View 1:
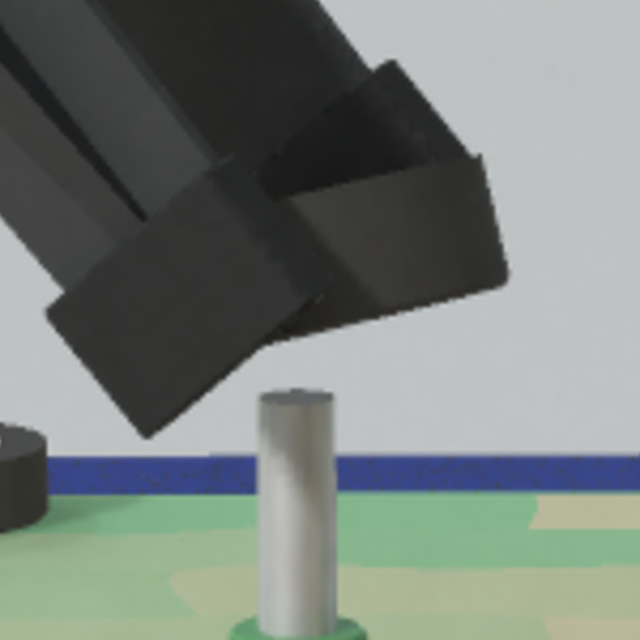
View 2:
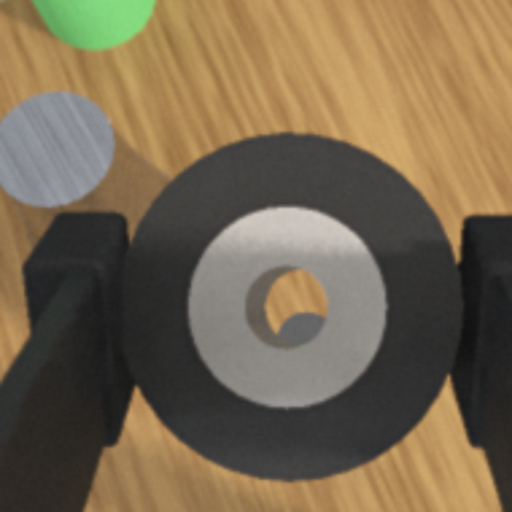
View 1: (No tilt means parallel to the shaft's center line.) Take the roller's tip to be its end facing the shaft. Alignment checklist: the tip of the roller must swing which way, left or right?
left
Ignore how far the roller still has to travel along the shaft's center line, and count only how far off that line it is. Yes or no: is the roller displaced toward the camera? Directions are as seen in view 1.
Yes
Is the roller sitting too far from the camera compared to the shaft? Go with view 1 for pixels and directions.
No
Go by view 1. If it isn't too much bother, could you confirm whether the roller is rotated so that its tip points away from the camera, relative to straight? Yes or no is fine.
No
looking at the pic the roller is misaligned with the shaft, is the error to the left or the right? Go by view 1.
to the right
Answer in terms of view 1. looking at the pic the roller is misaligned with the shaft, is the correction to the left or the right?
to the left
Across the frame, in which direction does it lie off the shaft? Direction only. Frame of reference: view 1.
right
